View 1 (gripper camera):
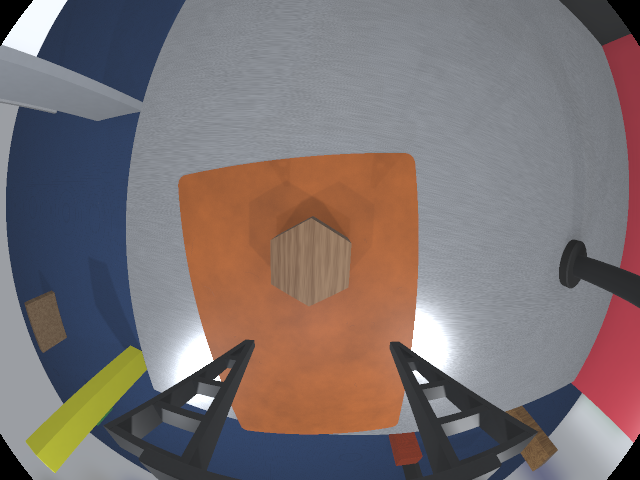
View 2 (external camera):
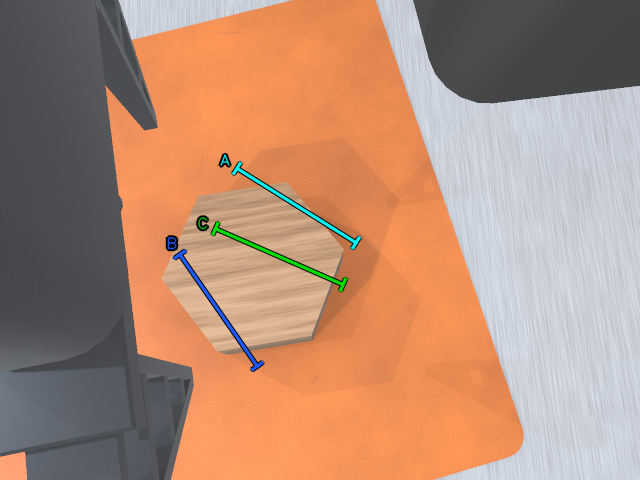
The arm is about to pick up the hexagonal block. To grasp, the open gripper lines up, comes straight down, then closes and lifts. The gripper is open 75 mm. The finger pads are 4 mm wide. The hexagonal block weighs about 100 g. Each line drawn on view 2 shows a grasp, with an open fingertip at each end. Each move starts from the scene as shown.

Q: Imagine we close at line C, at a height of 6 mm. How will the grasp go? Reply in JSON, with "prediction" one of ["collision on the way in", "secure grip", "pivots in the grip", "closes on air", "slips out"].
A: {"prediction": "collision on the way in"}

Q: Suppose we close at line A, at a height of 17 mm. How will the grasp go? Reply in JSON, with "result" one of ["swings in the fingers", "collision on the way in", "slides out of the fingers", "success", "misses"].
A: {"result": "slides out of the fingers"}
